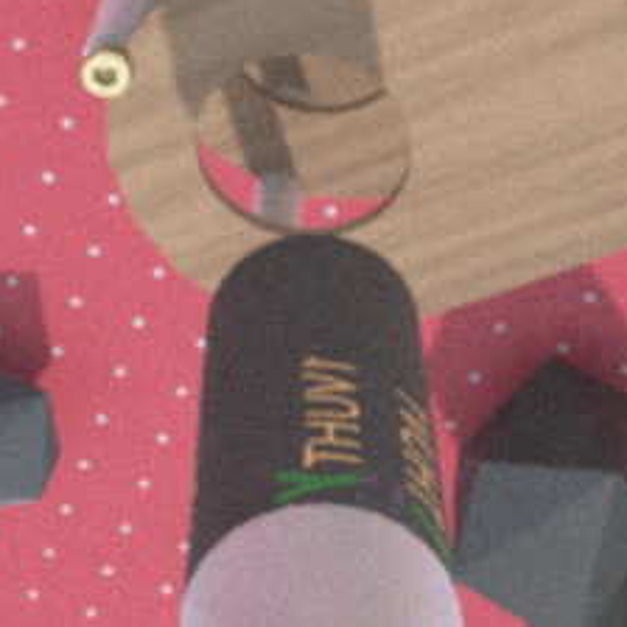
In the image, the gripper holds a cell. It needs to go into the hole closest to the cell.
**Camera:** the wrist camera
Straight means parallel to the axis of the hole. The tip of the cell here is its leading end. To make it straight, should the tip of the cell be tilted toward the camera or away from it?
The tip should be tilted 10° toward the camera.
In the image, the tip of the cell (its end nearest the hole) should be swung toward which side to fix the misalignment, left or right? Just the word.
right
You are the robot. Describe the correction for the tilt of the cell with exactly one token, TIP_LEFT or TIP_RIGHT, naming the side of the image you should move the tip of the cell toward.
TIP_RIGHT
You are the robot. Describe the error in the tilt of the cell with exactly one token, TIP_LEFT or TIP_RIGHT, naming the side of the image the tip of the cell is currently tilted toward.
TIP_LEFT
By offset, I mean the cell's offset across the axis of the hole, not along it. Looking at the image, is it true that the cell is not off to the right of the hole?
No
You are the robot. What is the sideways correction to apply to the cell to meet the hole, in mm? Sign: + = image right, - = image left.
-2.7 mm
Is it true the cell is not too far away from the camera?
No
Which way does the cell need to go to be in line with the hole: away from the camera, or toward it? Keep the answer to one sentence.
It needs to go toward the camera.
